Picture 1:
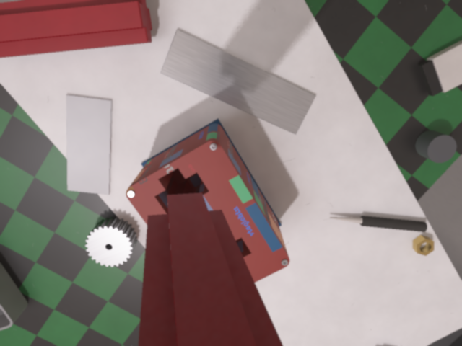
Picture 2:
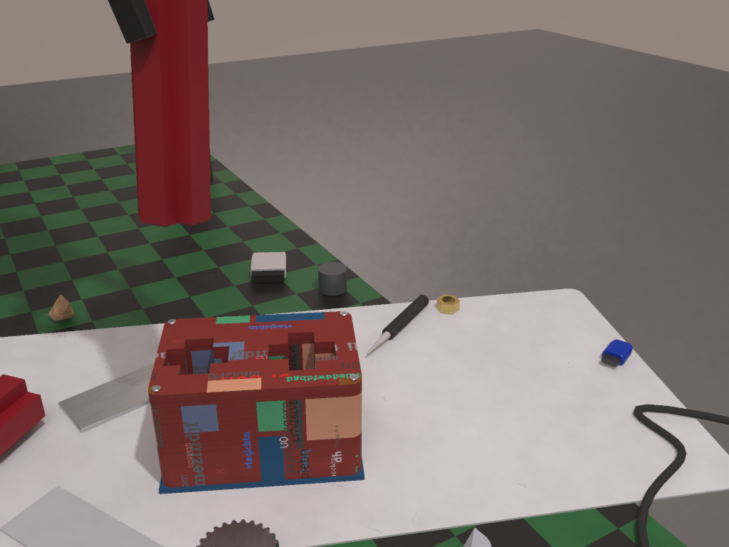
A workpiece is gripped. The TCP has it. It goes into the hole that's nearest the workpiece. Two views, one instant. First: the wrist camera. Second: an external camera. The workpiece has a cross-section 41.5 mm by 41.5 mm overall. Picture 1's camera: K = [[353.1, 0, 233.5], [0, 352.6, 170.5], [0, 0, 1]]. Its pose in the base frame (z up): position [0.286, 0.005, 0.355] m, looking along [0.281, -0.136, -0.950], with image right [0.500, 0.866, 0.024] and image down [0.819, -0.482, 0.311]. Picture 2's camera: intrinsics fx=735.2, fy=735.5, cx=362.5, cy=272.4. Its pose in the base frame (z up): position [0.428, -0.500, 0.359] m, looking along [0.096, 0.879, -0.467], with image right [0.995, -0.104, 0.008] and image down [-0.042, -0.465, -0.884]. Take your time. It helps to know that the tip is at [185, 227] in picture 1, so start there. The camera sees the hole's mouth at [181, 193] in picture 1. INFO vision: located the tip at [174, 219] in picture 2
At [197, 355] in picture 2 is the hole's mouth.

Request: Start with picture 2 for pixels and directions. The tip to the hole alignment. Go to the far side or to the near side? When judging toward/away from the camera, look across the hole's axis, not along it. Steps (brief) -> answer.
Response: Picture 2: tip at [174, 219], hole at [197, 355]
Picture 1: tip at [185, 227], hole at [181, 193]
Let g be the gap along the axis, d the offset away from picture 2's camera, and s the offset to the right in picture 2
s ≈ -3.7 mm
In picture 2 it looks 87.4 mm out along the axis: 0.83 g + 0.55 d = 87.4
In picture 1 it looks 17.6 mm out along the axis: 0.39 g - 0.78 d + 0.49 s = 17.6
Solving: g = 91.5 mm, d = 20.9 mm
=> Near side
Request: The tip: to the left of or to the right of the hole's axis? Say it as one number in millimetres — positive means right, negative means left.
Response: -3.7
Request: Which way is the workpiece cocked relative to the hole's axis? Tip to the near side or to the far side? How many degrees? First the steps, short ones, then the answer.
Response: If it were straight, the workpiece would be seen about 67° from end-on
It's seen about 76° from end-on
Its rear end leans 76 - 67 = 9° to the far side, so its tip points to the near side
=> Near side, 9°
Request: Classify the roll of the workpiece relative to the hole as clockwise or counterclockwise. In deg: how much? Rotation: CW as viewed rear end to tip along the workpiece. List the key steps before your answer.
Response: Across its tip, its midline runs from [149, 214] to [200, 223]
Matched to the hole, that would run from [143, 218] to [206, 219]
So it's rolled about 30° clockwise
=> Clockwise, 30°
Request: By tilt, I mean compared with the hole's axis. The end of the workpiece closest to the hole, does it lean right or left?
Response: It leans left.
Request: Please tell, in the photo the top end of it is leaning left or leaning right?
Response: right
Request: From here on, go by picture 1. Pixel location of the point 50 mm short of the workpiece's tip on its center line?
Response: [194, 274]
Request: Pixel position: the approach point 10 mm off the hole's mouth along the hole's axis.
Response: [180, 198]
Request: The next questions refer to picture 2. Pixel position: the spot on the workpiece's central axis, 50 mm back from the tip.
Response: [172, 139]
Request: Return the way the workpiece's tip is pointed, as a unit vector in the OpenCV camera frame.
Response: [-0.05, 0.95, 0.30]
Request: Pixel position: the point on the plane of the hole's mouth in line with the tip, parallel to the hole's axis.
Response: [189, 340]
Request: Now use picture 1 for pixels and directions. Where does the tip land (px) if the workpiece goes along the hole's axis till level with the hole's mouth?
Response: [197, 175]
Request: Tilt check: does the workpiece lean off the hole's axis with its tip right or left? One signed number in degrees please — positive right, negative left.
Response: -9
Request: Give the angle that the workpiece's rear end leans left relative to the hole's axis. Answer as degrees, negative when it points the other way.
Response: -9
